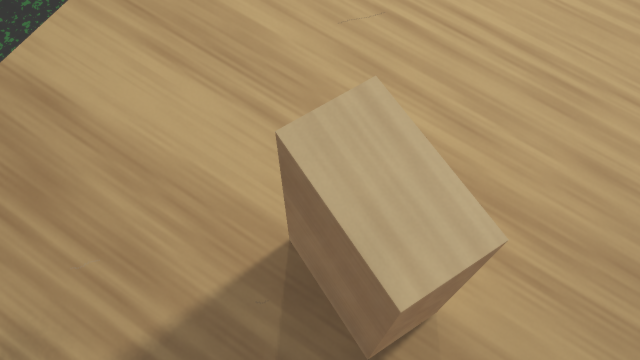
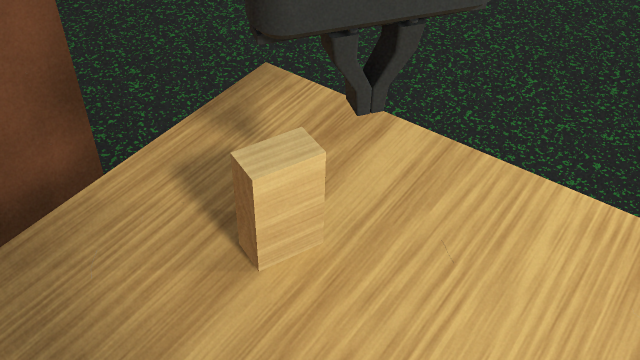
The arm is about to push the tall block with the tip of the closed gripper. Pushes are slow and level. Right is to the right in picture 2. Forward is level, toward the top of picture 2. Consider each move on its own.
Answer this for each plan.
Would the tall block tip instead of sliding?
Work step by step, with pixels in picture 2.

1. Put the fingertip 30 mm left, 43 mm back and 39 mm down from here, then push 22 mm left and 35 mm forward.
Center of mass: (279, 200)
Path: (313, 200) to (279, 160)
The push is 80 mm up, and the edge of the base is 15 mm past the center of mass.
Tipping takes table friction over about 0.2, and most tables have more.
Answer: Yes

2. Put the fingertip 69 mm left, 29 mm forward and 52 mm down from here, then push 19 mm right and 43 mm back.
Center of mass: (279, 200)
Path: (257, 139) to (282, 181)
The push is 67 mm up, and the edge of the base is 15 mm past the center of mass.
Tipping takes table friction over about 0.2, and most tables have more.
Answer: Yes
